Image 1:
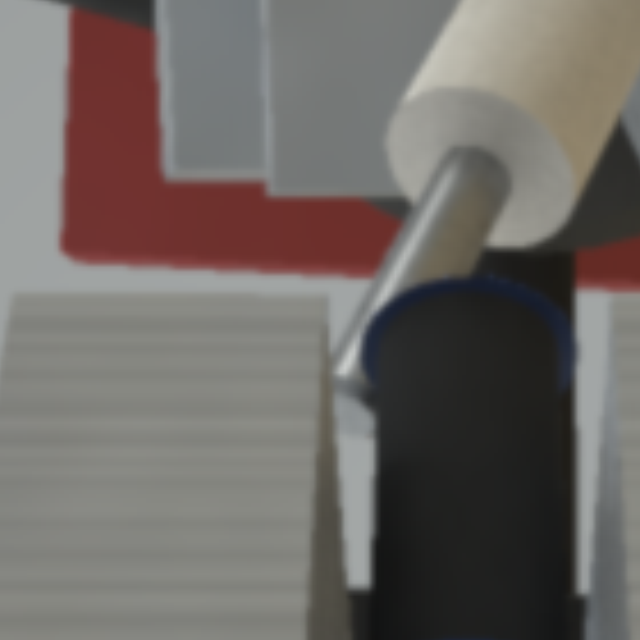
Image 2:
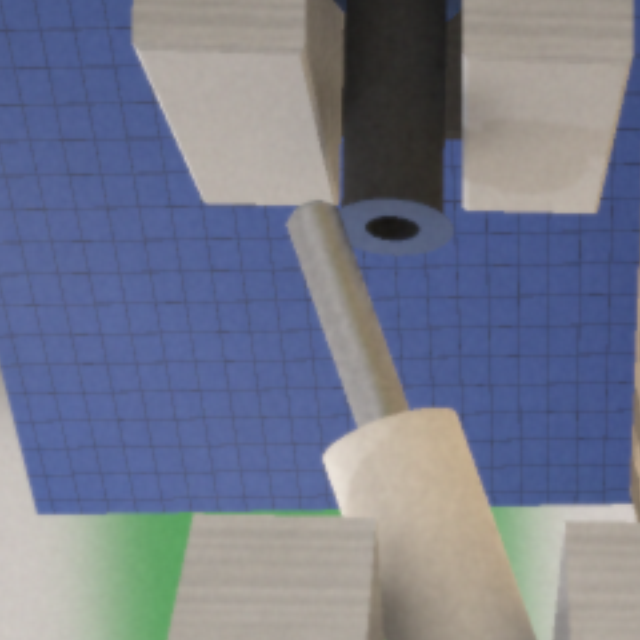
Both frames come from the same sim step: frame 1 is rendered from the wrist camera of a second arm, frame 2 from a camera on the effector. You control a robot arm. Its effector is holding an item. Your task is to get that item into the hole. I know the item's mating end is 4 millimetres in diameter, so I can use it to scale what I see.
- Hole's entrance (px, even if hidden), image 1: [468, 356]
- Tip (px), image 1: [346, 416]
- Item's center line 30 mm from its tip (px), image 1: [555, 29]
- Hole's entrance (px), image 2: [392, 228]
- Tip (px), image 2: [310, 211]
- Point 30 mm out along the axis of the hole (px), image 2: [384, 608]
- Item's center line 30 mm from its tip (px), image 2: [445, 593]
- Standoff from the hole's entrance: 1.5 mm
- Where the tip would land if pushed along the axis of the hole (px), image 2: [311, 191]
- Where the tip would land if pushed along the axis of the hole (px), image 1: [345, 439]
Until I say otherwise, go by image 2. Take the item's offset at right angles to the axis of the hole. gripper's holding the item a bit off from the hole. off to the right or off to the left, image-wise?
to the left
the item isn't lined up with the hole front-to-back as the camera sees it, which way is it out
forward, toward the camera
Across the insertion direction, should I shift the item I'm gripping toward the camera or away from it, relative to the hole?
I should shift it away from the camera.
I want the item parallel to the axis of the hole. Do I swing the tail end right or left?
Left
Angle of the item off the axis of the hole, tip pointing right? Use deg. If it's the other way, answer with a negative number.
-20
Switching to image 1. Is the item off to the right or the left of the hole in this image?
The left
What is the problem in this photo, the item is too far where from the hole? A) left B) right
A
